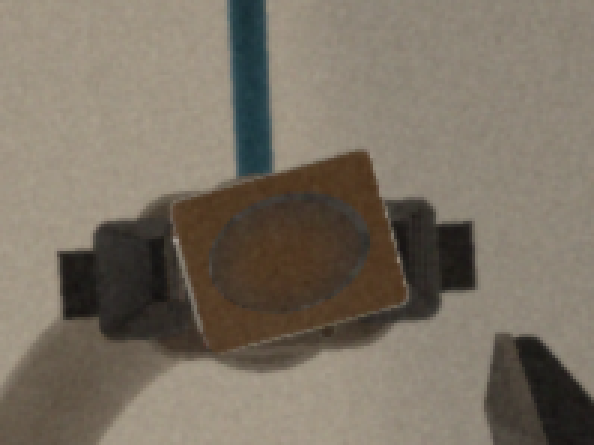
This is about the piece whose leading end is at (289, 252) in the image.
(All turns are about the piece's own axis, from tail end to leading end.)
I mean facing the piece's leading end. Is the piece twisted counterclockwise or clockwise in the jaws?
Counterclockwise
